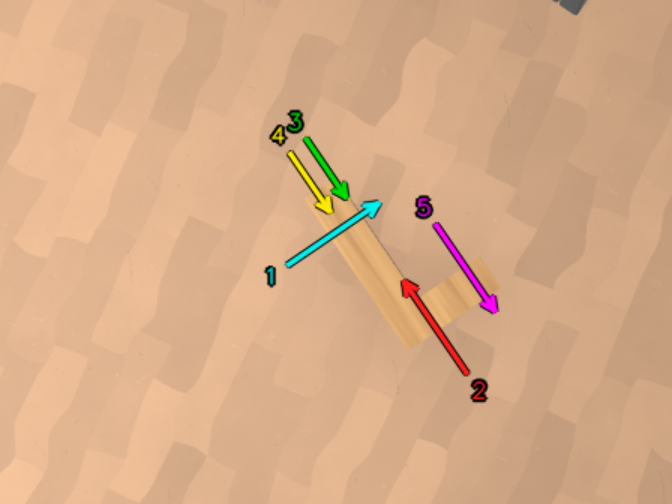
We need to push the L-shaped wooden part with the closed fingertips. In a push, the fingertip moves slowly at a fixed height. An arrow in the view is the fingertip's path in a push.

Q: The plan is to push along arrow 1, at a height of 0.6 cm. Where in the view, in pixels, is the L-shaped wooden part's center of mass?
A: (398, 274)

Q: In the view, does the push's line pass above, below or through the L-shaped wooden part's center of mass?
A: Above it

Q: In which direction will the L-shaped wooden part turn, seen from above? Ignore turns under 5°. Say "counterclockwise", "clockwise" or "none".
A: clockwise
